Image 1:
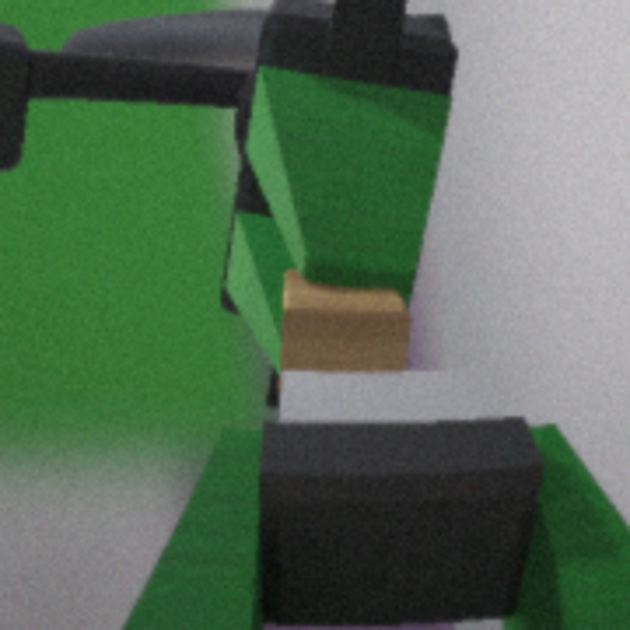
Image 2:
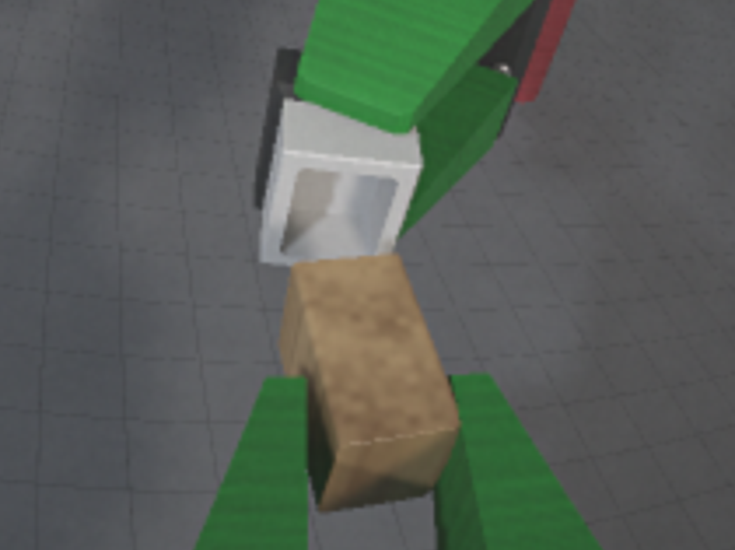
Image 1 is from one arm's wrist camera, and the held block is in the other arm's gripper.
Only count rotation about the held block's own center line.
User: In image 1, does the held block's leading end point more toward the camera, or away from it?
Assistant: toward
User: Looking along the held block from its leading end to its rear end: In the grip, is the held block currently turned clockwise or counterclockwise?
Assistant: counterclockwise
